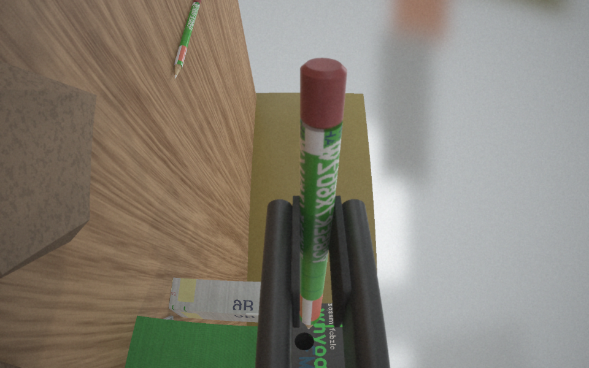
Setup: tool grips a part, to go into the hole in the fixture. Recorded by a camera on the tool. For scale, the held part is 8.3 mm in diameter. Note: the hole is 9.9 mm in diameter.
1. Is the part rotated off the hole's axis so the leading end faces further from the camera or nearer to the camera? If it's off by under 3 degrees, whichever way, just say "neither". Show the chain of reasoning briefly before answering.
Leading end at (308, 328)
50 mm back along its center line: (312, 272)
If it were straight, that would be at (312, 272)
The difference has a component of 0.0 px nearer to the camera
At about 2.66 px/mm, that's 0.0 / 2.66 = 0.0 mm
Its tail end leans asin(0.0 / 50) = 0° that way
So: neither

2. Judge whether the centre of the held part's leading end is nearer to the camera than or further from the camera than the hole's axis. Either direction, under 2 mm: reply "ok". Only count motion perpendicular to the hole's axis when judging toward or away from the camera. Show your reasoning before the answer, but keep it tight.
Leading end at (308, 328), hole at (304, 341)
Gap along the axis ≈ 20.8 mm
Pushed straight in, it lands at (307, 342)
Its miss has a component of 0.8 px nearer to the camera
Scale that way ≈ 1.81 px/mm
Offset = 0.8 / 1.81 = 0.4 mm
So: ok
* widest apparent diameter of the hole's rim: 19 px
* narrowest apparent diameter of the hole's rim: 18 px
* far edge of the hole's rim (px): (304, 332)
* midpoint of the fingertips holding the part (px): (315, 221)
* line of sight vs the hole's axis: 19 degrees
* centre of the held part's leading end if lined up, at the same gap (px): (304, 327)
